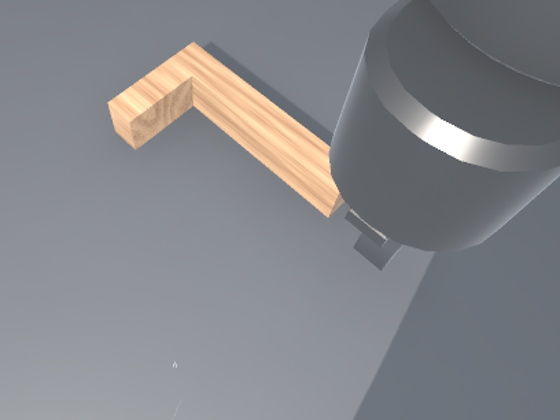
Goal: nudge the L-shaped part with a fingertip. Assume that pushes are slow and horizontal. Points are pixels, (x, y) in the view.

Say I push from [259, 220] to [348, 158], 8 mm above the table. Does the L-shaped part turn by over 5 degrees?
Yes
